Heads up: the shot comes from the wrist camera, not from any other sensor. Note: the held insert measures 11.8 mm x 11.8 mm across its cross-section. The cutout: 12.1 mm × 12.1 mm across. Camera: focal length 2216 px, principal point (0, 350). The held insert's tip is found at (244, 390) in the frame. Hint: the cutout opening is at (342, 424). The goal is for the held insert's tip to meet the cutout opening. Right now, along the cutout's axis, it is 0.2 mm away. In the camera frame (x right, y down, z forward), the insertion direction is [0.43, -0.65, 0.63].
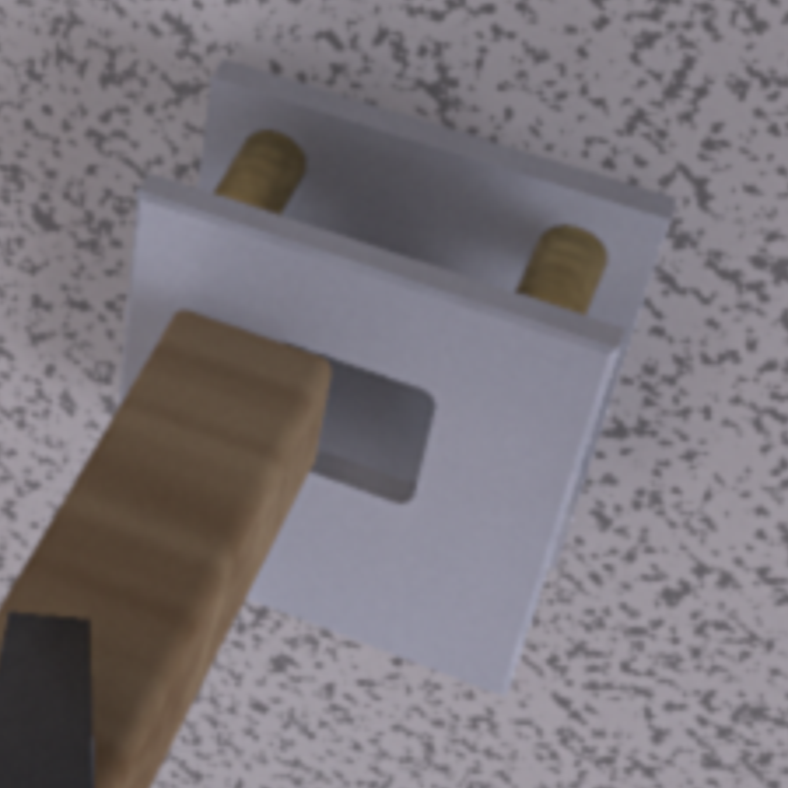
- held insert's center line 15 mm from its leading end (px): (163, 538)
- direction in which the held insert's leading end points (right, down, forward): [0.43, -0.65, 0.63]
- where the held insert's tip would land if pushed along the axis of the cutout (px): (245, 388)
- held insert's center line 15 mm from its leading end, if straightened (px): (163, 537)
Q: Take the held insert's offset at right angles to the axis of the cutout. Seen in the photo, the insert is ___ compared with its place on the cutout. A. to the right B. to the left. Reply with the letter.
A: B
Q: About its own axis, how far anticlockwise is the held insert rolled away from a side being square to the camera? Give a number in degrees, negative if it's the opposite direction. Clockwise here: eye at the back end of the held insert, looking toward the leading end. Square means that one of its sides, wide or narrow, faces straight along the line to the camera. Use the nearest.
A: 14
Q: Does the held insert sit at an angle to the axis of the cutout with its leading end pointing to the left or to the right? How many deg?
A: 0 deg
